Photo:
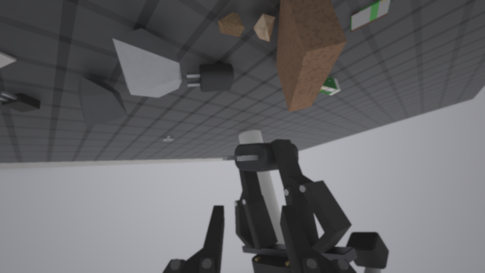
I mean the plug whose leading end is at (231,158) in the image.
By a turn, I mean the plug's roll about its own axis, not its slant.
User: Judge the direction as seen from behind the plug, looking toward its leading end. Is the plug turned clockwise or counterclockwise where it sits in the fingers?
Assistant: Counterclockwise

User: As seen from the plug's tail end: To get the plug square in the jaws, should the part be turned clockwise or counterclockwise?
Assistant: Clockwise
